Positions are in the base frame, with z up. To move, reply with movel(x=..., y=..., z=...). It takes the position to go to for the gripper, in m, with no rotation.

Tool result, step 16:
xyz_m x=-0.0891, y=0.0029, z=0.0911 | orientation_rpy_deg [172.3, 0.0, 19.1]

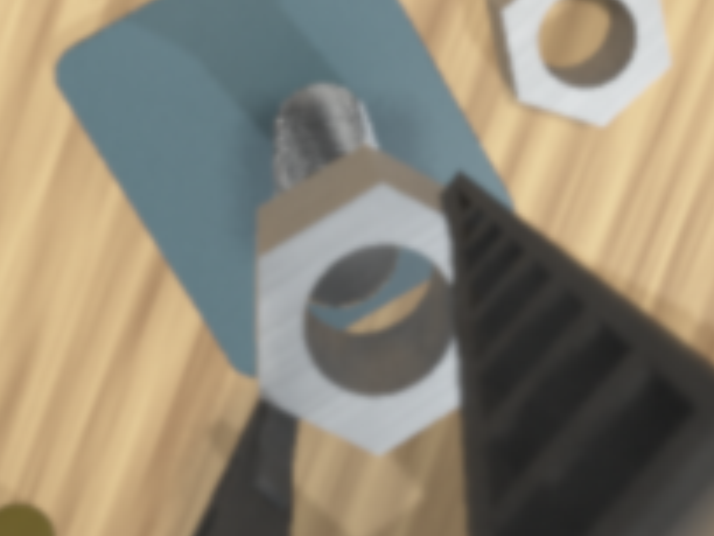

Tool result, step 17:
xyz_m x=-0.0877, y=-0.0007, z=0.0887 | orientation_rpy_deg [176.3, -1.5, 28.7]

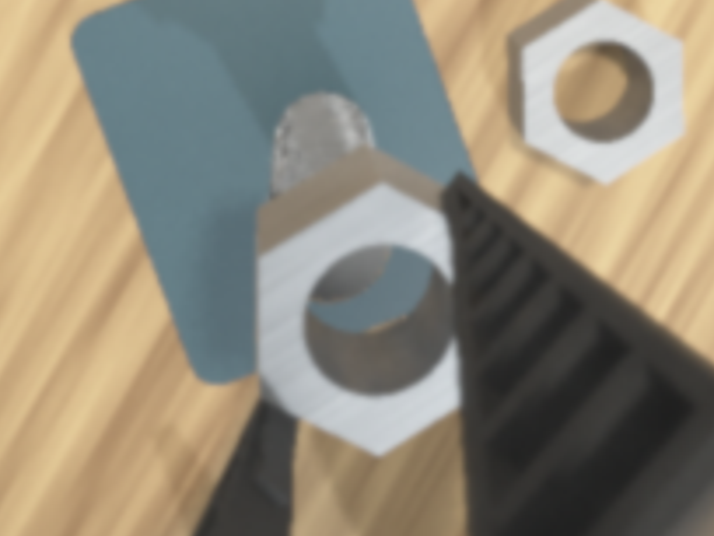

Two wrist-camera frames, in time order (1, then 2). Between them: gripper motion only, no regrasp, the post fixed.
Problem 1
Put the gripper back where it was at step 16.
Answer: movel(x=-0.0891, y=0.0029, z=0.0911)
